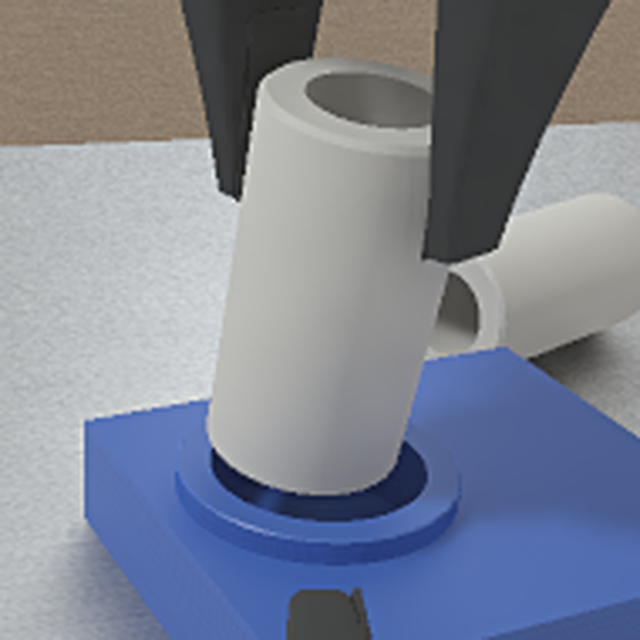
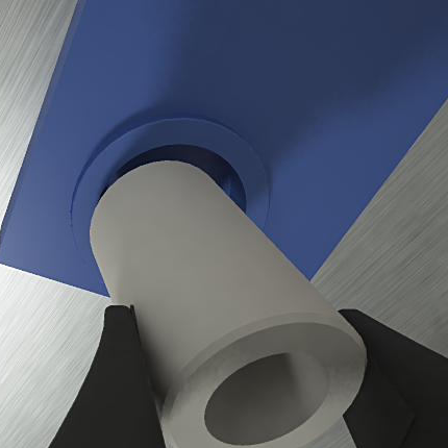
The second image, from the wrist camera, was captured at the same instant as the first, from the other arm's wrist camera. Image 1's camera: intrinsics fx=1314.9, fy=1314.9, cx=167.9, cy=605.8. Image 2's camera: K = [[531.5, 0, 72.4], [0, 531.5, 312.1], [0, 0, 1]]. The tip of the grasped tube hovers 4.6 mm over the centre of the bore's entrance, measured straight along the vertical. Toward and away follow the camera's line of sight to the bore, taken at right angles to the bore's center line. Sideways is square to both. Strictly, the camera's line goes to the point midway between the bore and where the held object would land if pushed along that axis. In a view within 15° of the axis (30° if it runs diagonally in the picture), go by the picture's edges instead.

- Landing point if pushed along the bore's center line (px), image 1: [300, 455]
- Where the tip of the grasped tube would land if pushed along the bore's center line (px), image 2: [154, 220]
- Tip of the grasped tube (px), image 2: [157, 227]
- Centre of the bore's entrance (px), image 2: [170, 219]
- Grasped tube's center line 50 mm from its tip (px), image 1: [352, 202]
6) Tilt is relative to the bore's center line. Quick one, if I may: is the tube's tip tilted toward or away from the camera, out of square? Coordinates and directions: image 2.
Toward
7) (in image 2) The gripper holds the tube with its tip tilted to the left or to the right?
The tip is tilted to the left.
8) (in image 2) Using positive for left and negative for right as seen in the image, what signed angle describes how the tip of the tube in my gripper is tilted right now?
6°
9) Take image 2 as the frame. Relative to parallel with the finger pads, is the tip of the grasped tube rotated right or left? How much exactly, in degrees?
Left, 10 degrees
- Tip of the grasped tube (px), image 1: [302, 435]
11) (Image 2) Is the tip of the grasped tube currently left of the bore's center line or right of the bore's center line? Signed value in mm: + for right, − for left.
-4.2
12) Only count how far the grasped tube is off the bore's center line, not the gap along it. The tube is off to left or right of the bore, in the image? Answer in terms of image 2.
Left
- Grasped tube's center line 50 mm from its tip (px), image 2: [227, 338]
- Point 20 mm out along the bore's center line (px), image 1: [328, 373]
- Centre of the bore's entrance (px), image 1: [318, 463]
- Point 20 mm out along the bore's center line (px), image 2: [184, 253]
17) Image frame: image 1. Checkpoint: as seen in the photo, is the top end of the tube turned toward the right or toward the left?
right
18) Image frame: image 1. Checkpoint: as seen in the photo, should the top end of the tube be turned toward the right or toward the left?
left
